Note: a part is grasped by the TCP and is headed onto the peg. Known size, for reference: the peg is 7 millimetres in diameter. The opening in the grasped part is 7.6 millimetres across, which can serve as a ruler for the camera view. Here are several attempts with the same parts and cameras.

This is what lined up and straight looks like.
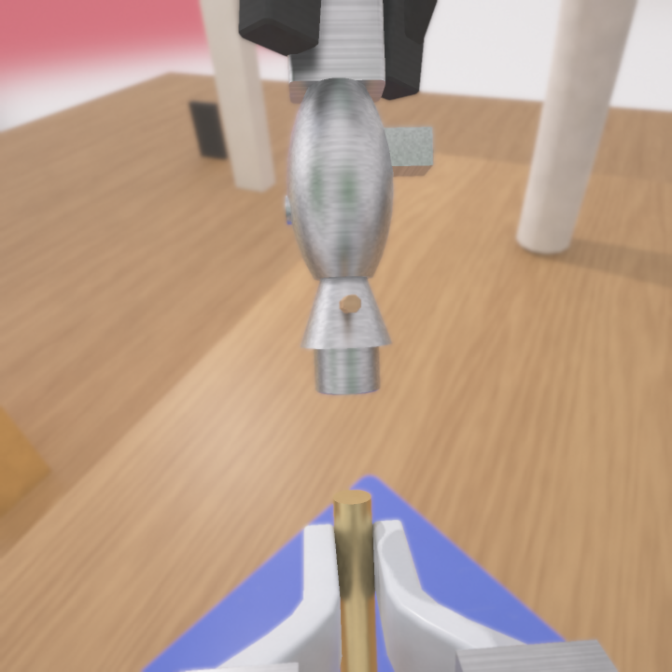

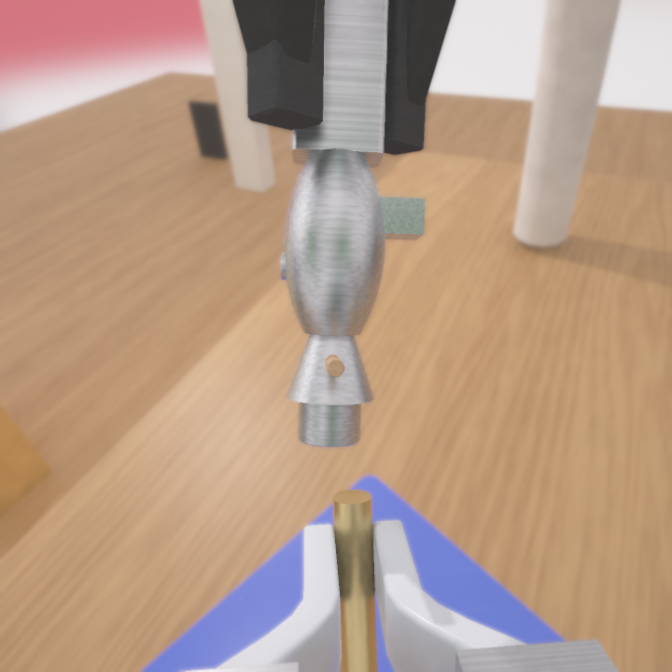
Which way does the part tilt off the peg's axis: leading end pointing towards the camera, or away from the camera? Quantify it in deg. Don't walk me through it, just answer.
Towards, 1°
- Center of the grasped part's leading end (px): (329, 439)
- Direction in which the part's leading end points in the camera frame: [-0.03, 1.00, 0.04]

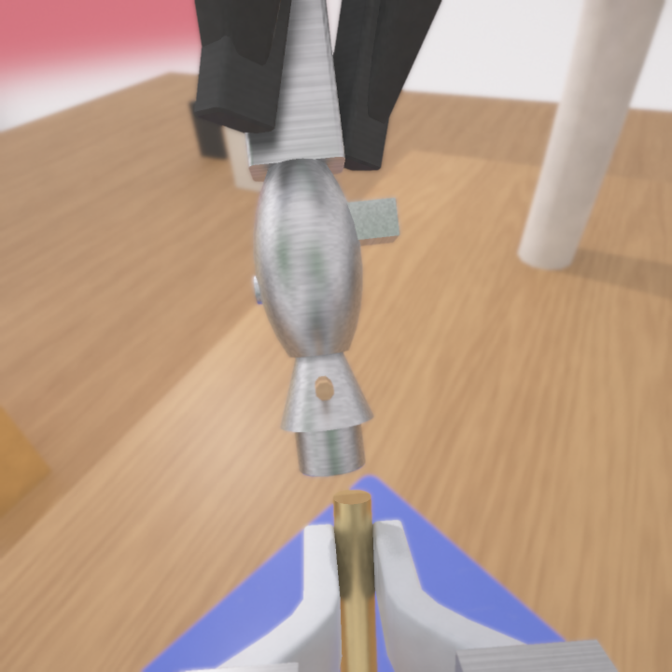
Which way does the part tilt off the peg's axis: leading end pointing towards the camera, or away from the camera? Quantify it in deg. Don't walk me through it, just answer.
Towards, 3°
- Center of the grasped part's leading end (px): (332, 466)
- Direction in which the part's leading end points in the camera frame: [0.12, 0.99, 0.00]

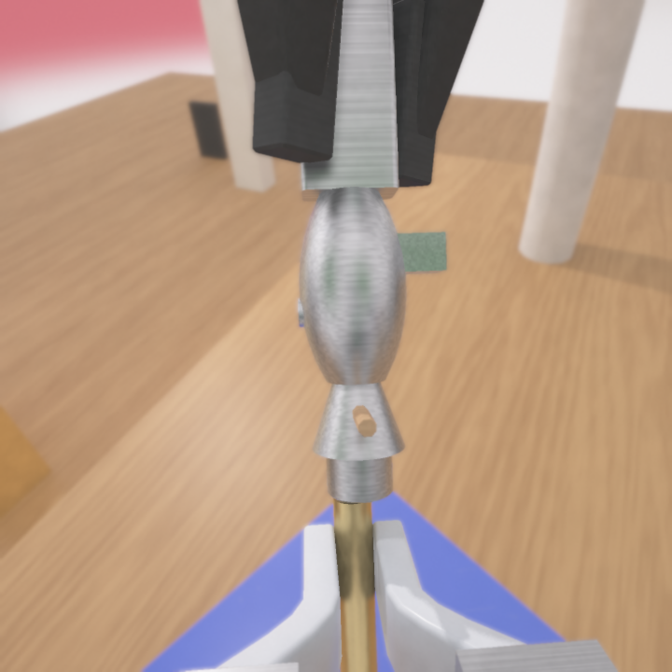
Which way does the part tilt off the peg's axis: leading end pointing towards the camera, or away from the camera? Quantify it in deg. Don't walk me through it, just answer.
0°
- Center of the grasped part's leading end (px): (360, 490)
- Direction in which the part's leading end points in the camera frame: [0.04, 1.00, 0.05]

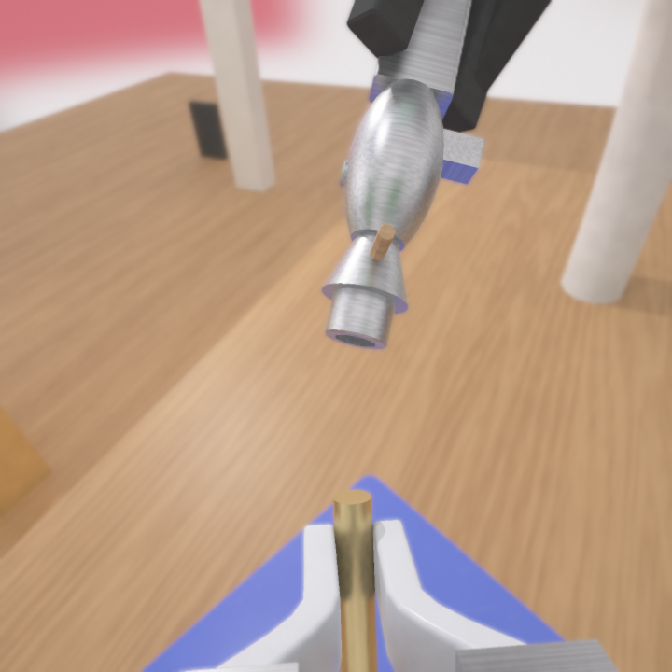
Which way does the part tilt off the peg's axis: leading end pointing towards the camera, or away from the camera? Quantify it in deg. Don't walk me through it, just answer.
Towards, 15°
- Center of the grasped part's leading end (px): (355, 341)
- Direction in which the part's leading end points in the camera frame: [-0.22, 0.95, -0.20]

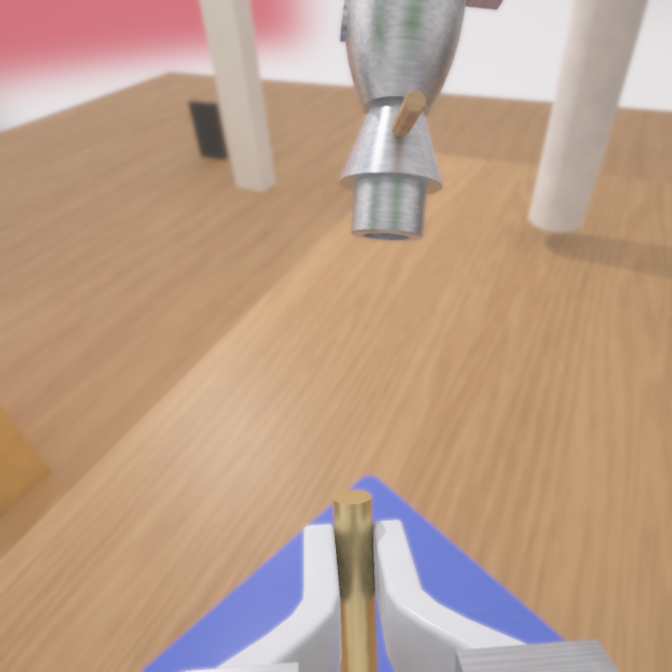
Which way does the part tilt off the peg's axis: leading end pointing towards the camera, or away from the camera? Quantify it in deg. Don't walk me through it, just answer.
Away, 2°
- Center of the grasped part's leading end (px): (386, 236)
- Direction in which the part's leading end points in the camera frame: [-0.07, 0.99, 0.08]
